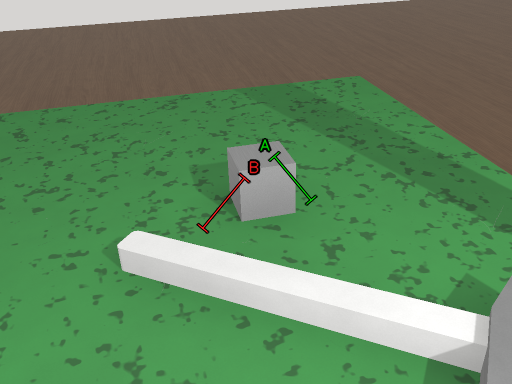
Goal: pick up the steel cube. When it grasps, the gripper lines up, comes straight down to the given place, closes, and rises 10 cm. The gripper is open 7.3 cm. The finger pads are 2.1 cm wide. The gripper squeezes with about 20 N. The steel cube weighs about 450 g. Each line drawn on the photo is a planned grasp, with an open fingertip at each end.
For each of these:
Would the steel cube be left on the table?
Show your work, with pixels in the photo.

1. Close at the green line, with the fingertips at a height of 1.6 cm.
Open fingertips: [274, 156] and [311, 200]
Way in: clear.
The fingers overlap it by 2.2 cm from their tips.
Width at the pads: 3.8 cm
Once gripped, the pads press on it head-on.
Weight: about 450 g
Center of mass: [260, 179], 1.8 cm horizontally from the middle of where it's gripped
The pads can hold that.
Answer: No
